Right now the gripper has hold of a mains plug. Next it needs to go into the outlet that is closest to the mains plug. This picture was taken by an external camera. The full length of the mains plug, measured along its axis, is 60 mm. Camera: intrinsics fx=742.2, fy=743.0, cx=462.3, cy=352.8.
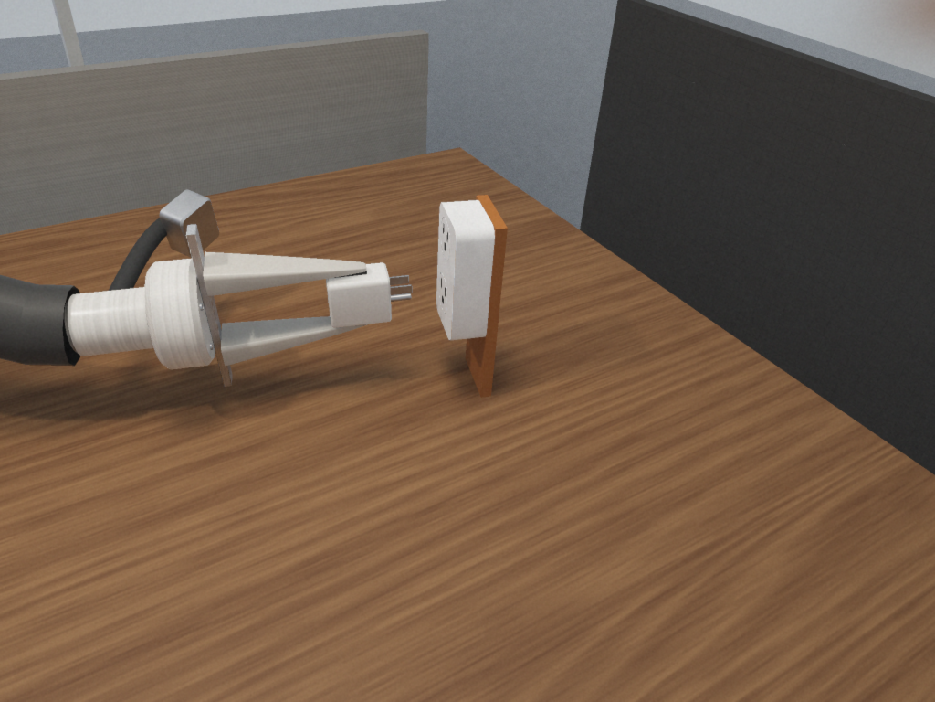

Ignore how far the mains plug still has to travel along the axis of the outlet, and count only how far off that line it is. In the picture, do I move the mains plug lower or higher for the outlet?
Move it lower in the picture.
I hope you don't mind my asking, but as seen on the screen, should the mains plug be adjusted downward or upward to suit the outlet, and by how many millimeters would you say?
Downward, 4.7 mm
